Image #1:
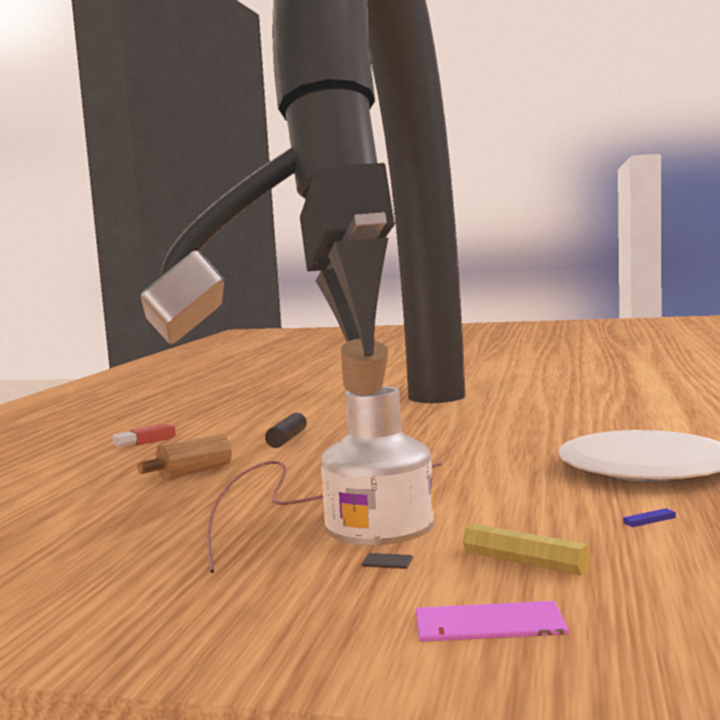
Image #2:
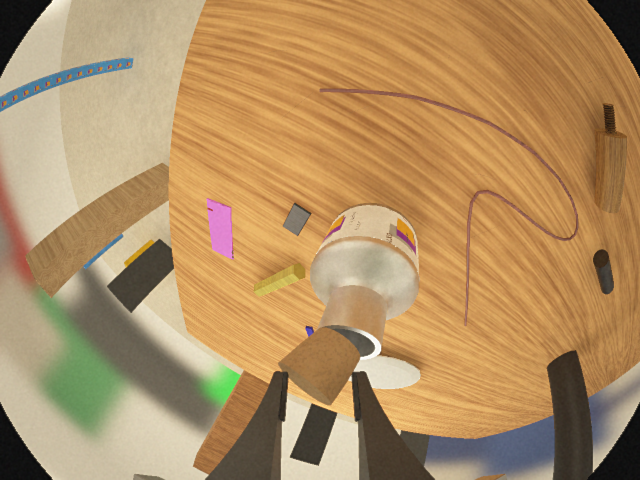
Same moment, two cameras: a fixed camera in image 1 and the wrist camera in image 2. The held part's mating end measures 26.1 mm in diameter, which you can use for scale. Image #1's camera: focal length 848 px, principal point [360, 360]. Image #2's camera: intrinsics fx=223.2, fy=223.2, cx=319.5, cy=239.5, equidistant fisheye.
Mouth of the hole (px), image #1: [372, 391]
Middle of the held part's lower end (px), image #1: [362, 384]
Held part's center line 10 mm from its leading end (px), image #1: [363, 370]
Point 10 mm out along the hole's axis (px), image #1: [371, 374]
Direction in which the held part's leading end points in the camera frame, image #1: [-0.04, 0.88, 0.47]
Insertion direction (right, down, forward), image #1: [0.06, 0.99, 0.15]
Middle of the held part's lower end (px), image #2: [338, 345]
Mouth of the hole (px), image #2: [347, 344]
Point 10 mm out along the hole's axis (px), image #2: [341, 362]
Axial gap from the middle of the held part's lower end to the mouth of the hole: 5.1 mm
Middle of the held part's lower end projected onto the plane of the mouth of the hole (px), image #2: [340, 336]
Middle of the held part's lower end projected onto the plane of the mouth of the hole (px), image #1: [363, 393]
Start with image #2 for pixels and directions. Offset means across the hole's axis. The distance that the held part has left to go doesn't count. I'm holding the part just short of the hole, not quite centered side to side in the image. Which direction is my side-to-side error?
Leftward.
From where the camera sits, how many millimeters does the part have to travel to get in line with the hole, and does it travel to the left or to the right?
3.9 mm, to the right
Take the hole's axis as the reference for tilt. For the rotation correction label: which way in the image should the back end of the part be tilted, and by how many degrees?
Right, 20°
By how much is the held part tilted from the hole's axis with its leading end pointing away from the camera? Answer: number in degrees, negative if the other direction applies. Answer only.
-3
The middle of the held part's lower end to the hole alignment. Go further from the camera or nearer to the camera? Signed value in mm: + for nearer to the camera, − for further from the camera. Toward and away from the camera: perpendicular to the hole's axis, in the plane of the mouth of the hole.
-6.0
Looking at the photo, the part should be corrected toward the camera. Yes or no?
No
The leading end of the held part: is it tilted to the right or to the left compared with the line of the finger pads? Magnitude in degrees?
38° right
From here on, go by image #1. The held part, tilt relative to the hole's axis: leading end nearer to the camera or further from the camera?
Further
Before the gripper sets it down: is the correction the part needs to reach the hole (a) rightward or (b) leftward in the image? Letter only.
a
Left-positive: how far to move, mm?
-5.3 mm
